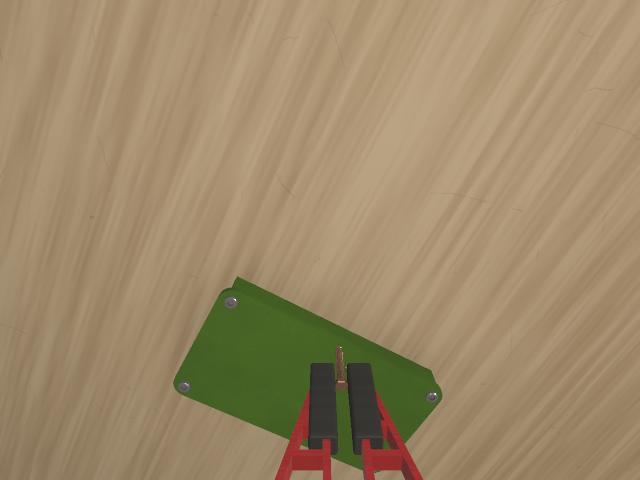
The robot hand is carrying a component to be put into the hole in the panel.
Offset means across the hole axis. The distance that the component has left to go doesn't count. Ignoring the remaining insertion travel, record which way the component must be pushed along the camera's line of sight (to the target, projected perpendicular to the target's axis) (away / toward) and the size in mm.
Away, 11 mm

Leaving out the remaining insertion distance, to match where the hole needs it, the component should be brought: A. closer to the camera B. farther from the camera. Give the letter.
B

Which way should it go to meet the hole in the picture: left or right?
Right
